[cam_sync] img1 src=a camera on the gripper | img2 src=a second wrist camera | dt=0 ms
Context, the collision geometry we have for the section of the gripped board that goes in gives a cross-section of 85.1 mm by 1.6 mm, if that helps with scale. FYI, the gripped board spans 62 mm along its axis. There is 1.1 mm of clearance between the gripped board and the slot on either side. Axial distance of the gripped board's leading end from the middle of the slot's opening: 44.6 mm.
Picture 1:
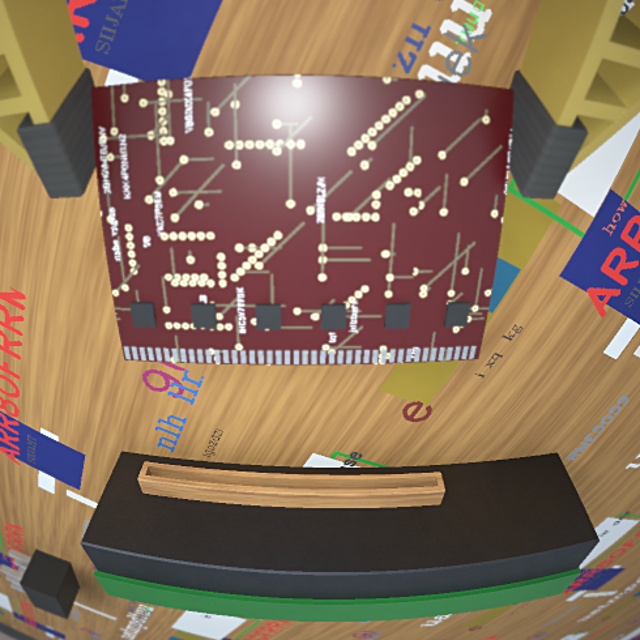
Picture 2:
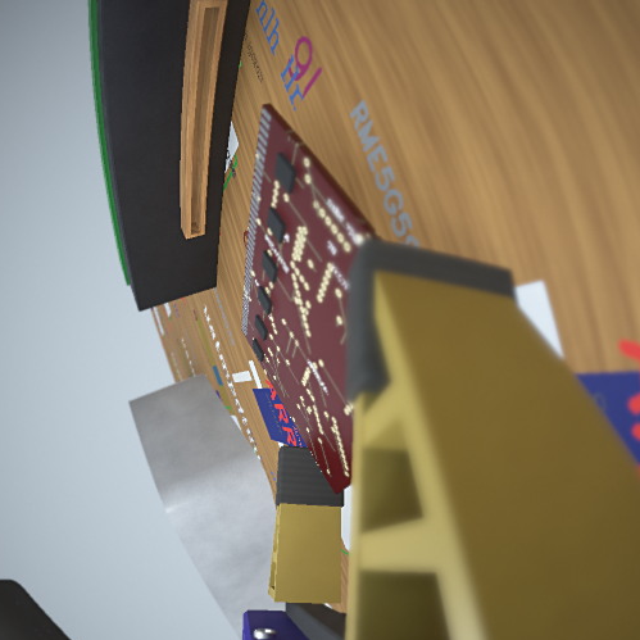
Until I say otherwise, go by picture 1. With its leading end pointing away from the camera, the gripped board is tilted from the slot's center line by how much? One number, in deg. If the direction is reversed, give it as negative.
-3
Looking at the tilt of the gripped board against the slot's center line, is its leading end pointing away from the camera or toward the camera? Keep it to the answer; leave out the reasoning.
Toward
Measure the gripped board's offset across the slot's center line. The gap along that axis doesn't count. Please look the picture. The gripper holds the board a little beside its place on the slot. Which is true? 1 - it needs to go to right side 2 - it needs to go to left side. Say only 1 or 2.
2
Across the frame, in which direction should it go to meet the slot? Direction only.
left
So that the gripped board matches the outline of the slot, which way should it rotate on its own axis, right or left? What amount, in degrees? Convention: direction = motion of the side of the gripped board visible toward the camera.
3° left
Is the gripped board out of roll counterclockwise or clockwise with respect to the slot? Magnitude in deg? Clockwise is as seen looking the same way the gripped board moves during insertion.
3° counterclockwise
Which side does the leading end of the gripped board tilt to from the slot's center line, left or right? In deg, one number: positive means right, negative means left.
0
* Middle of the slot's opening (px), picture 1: (289, 483)
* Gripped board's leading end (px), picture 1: (302, 363)
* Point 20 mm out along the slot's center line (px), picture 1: (288, 437)
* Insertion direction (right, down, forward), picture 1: [0.01, 0.92, 0.40]
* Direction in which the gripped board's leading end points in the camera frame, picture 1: [0.00, 0.94, 0.35]
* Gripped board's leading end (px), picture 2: (249, 246)
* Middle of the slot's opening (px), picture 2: (199, 139)
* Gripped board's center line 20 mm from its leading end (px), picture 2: (285, 306)
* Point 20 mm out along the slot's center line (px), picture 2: (219, 177)
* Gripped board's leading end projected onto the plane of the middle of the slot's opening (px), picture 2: (198, 148)
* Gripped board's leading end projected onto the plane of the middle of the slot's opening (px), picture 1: (301, 483)
